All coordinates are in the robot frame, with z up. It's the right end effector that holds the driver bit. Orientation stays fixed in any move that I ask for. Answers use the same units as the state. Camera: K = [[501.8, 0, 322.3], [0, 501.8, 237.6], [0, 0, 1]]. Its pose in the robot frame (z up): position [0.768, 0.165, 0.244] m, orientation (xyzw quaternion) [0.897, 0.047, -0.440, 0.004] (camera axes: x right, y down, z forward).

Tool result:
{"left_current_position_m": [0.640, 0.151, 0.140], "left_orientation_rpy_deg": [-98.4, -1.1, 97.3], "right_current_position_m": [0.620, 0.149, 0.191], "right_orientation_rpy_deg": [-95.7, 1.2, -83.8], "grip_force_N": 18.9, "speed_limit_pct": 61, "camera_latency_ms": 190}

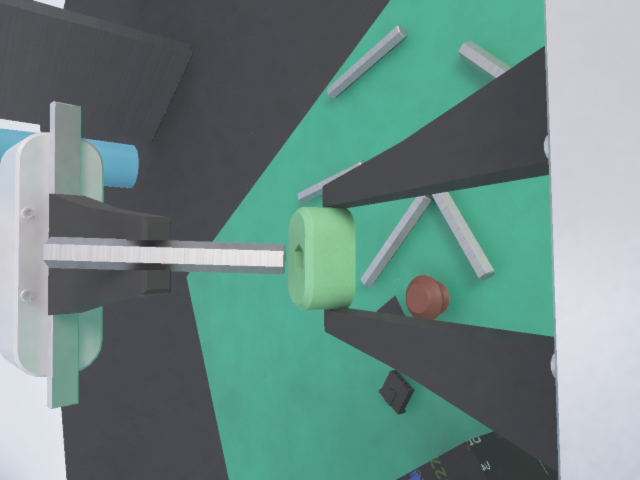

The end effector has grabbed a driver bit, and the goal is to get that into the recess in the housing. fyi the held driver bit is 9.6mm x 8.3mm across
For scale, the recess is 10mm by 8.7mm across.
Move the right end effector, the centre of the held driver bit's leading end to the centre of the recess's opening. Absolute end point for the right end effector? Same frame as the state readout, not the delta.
[0.623, 0.149, 0.188]
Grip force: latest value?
18.9 N
